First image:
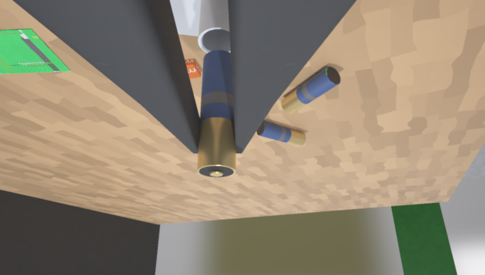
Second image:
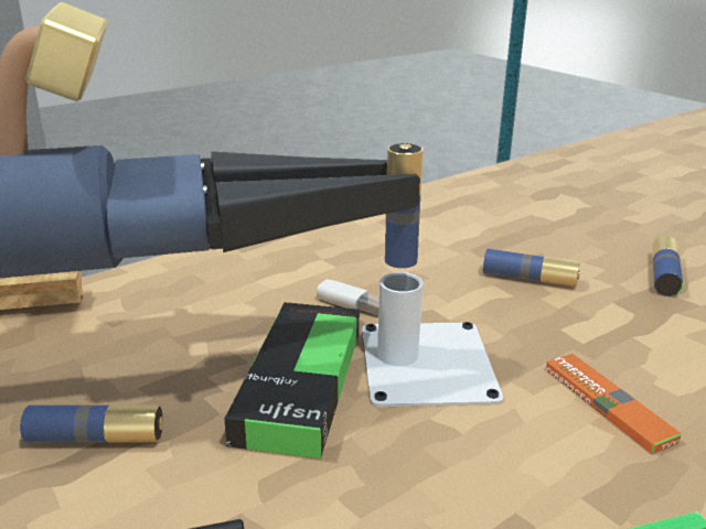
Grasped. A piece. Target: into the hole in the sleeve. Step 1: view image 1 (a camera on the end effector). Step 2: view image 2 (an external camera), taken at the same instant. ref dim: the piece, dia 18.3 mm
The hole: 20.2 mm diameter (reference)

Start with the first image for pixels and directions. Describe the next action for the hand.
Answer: It's lined up and straight, so guide it straight in.
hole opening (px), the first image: (219, 42)
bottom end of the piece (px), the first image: (219, 60)
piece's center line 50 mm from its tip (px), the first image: (217, 142)
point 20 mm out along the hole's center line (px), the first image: (218, 71)
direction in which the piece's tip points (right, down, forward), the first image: [0.00, -0.91, 0.41]
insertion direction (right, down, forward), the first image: [0.00, -0.91, 0.40]
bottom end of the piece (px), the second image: (401, 261)
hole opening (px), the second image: (401, 282)
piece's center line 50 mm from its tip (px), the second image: (404, 175)
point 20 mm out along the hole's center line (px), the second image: (402, 250)
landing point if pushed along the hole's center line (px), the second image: (400, 281)
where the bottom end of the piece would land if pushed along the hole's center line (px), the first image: (220, 42)
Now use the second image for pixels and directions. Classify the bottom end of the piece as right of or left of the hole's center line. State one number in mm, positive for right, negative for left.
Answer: -0.7
